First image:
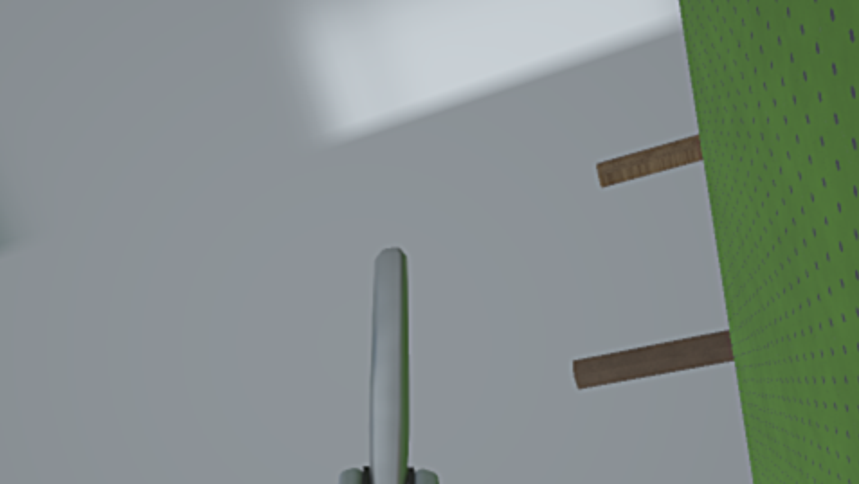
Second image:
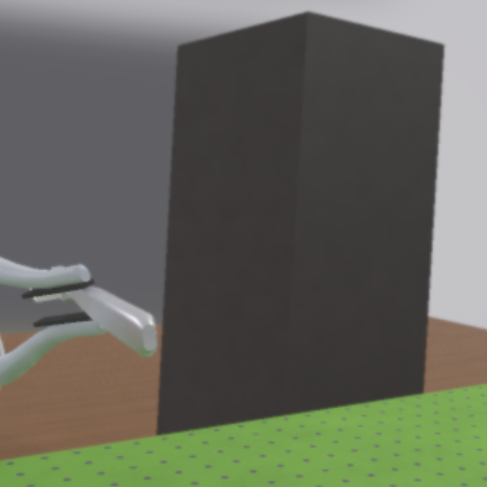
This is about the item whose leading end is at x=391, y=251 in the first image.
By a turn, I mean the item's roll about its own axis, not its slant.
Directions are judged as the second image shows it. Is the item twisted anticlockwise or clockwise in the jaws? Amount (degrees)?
Clockwise, 13.7 degrees
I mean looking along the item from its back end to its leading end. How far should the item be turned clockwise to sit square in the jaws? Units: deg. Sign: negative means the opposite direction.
13.7
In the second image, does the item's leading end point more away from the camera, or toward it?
Toward
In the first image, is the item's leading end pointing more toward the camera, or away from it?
Away
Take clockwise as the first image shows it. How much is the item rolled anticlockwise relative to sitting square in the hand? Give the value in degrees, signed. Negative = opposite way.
13.7
